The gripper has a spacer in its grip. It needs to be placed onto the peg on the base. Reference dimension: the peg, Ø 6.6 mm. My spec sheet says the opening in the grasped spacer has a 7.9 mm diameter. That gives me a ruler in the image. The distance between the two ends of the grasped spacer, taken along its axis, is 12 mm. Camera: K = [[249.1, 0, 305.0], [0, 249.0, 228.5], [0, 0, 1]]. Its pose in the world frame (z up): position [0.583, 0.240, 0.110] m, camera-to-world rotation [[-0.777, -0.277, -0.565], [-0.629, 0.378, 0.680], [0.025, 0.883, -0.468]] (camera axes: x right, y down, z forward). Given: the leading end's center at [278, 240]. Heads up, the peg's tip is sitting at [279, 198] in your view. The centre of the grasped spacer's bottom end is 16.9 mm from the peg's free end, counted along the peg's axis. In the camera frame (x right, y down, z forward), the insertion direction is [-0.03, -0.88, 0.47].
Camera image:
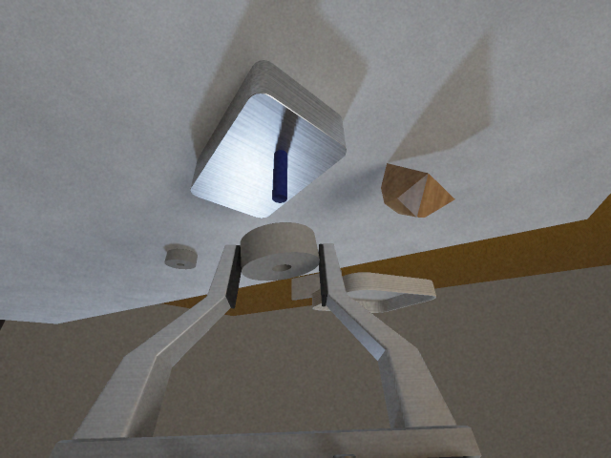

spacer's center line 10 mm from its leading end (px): [281, 262]
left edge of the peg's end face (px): [271, 198]
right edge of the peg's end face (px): [287, 199]
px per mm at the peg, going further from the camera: 1.3
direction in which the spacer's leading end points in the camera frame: [-0.16, -0.87, 0.46]
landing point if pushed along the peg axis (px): [279, 207]
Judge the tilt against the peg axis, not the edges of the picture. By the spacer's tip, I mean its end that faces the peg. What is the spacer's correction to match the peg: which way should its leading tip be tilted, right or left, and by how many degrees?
Right, 8 degrees
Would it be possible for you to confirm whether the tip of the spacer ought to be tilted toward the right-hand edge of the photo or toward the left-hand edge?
It ought to be tilted toward the right-hand edge.
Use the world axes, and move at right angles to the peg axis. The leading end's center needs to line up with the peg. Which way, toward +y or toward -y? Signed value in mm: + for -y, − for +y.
+6
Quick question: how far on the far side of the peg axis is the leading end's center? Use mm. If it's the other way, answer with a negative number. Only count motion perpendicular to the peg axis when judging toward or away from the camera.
+7
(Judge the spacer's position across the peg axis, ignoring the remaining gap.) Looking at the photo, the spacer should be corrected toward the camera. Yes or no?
Yes
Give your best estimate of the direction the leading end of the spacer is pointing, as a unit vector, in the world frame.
[0.11, 0.09, -0.99]
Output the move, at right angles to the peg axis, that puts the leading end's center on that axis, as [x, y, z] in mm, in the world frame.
[3.7, -5.8, 0.0]
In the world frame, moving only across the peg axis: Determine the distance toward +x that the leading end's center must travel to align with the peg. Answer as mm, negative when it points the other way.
+4
